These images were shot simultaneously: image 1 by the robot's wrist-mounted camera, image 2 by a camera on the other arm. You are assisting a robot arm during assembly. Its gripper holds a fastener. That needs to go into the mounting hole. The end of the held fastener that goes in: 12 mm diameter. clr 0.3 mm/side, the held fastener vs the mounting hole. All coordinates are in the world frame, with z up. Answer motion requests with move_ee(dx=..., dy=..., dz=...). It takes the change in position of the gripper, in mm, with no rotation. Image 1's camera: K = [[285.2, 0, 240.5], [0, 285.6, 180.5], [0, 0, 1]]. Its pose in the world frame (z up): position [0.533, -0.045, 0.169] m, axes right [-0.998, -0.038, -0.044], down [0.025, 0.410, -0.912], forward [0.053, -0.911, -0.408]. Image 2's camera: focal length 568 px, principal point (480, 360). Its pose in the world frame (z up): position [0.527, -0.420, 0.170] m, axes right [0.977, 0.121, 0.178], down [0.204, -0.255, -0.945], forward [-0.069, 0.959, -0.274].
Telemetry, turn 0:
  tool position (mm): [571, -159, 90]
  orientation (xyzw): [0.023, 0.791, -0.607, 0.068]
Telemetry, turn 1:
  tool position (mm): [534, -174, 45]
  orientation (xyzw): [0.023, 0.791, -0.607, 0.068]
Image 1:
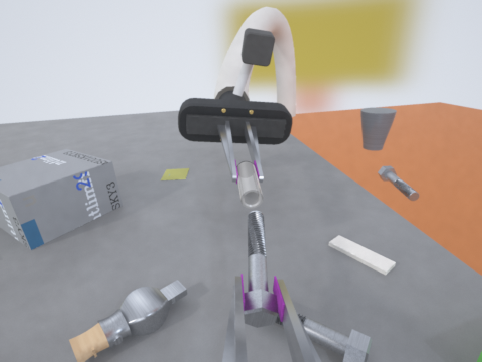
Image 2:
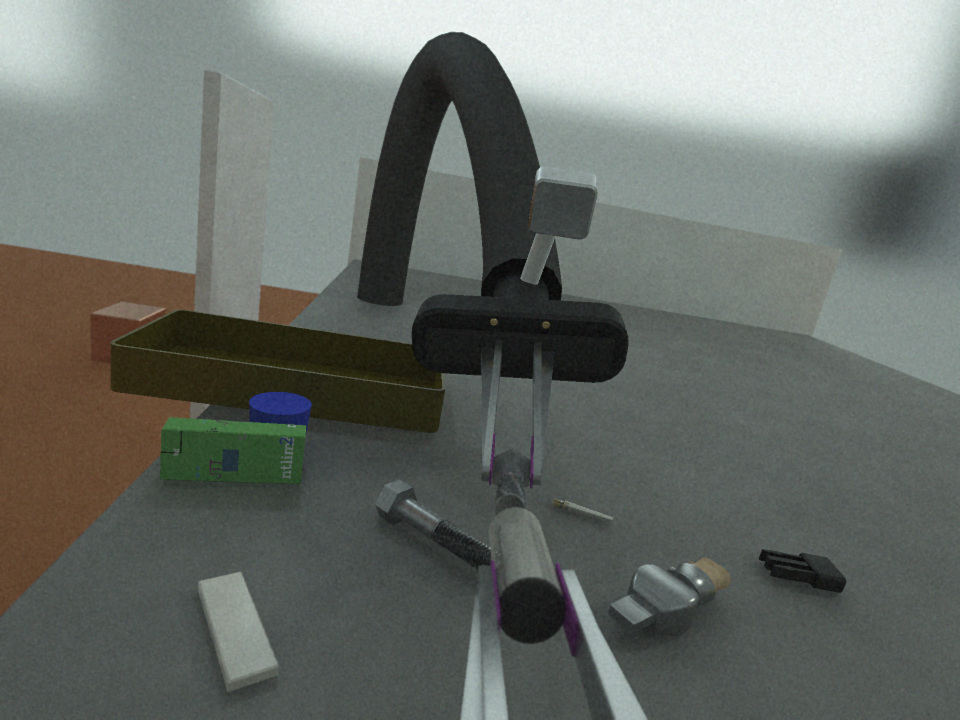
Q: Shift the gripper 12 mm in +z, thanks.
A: move_ee(dx=0, dy=0, dz=12)
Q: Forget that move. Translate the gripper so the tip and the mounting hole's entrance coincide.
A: move_ee(dx=3, dy=-20, dz=3)
